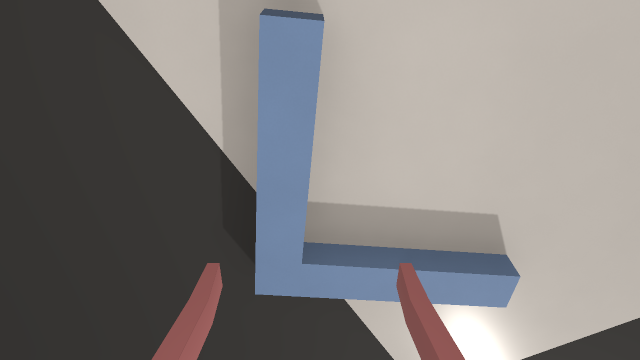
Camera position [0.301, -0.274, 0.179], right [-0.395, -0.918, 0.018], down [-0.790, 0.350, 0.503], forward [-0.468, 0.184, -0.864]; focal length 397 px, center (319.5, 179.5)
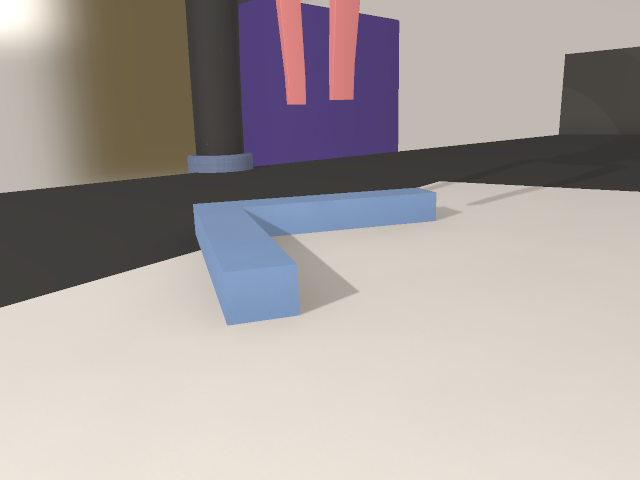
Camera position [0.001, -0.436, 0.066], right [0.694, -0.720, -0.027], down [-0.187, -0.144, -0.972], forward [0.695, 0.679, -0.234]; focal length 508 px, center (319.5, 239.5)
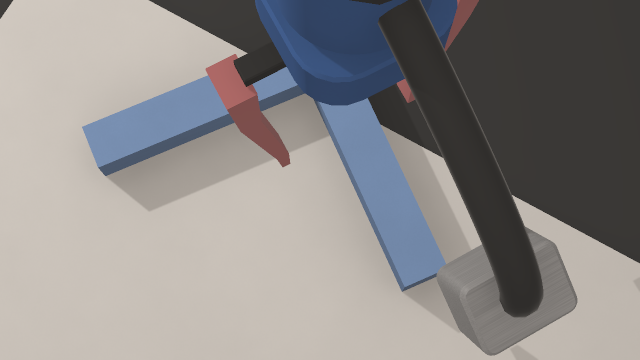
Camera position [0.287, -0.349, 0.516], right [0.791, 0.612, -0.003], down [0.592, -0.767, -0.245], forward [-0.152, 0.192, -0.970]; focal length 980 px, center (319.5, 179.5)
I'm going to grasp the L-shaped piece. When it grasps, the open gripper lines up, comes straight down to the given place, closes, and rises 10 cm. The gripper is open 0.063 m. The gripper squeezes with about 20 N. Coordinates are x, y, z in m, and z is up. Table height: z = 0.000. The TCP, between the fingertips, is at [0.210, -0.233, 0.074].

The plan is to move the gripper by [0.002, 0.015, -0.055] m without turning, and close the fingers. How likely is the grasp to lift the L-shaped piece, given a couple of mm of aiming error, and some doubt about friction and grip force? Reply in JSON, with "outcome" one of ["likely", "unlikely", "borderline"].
{"outcome": "borderline"}

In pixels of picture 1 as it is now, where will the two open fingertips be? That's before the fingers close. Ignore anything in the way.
[214, 200] and [346, 201]
